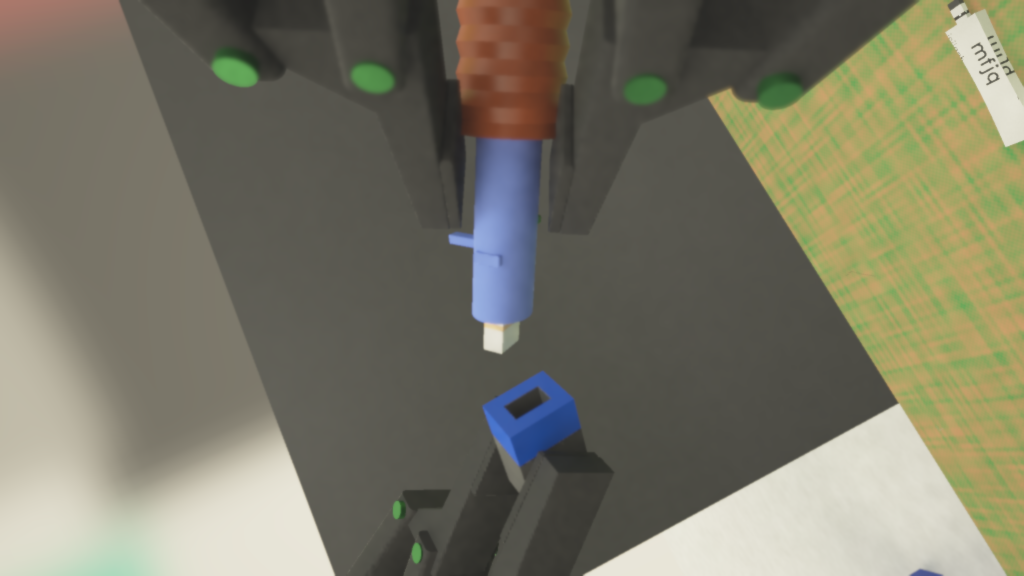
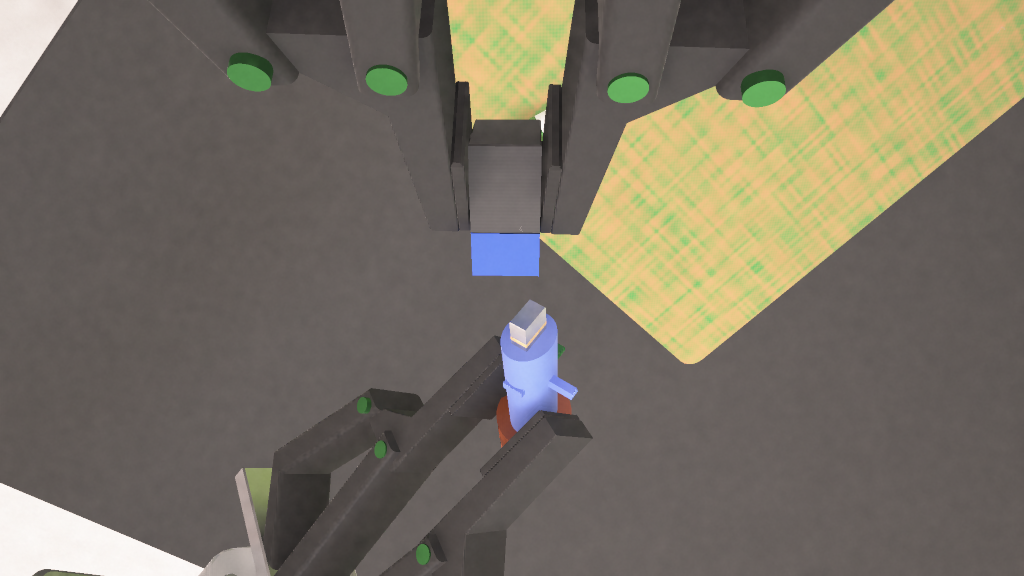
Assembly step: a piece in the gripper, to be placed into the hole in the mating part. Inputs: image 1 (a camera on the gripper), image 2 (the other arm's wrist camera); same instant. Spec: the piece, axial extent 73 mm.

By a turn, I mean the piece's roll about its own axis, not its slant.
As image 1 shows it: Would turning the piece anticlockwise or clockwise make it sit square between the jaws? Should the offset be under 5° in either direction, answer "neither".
anticlockwise

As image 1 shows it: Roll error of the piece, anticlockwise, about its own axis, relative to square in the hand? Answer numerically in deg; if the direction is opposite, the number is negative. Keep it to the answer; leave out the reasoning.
-27

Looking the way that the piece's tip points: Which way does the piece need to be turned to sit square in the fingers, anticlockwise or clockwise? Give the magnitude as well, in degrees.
27° anticlockwise

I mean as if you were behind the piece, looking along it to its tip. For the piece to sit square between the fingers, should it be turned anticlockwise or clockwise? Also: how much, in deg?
27° anticlockwise

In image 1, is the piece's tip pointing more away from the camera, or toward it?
away
